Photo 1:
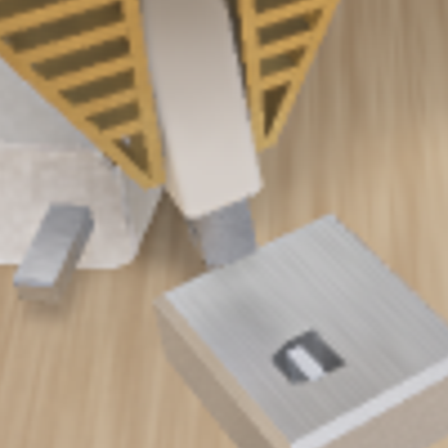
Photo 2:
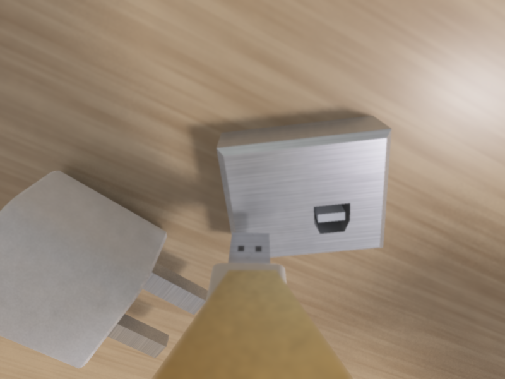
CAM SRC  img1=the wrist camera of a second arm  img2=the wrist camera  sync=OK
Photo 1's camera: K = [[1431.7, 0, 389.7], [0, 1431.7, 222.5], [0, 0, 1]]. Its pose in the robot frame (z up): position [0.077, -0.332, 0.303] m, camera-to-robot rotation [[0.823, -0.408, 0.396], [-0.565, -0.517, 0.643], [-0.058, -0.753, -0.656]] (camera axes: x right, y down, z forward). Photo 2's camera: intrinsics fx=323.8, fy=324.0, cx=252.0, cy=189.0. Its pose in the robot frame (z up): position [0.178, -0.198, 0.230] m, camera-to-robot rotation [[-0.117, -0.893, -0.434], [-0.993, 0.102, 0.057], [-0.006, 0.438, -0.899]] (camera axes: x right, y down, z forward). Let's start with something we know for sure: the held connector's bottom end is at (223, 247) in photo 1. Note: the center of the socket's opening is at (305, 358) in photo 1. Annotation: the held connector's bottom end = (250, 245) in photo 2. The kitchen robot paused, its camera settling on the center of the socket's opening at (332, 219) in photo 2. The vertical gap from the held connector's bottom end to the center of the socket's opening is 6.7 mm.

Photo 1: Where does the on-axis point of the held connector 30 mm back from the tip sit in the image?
(183, 70)

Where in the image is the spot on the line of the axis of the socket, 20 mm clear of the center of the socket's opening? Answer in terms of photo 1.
(289, 248)

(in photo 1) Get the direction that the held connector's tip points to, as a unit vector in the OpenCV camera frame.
[0.09, 0.75, 0.65]

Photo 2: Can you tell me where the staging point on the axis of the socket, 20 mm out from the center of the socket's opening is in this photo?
(355, 276)

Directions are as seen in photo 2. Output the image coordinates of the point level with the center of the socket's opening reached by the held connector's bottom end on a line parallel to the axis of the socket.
(250, 229)

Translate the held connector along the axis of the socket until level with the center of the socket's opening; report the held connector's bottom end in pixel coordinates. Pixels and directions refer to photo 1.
(230, 281)

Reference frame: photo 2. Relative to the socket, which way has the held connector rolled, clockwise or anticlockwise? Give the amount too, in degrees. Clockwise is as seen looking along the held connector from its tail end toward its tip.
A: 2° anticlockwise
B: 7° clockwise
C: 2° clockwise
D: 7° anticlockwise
B

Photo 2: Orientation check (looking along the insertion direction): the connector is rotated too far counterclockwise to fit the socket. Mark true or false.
False

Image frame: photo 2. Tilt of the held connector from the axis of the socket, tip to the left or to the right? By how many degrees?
right, 1°

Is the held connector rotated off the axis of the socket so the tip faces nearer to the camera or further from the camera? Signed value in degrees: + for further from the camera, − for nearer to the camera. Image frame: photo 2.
-2
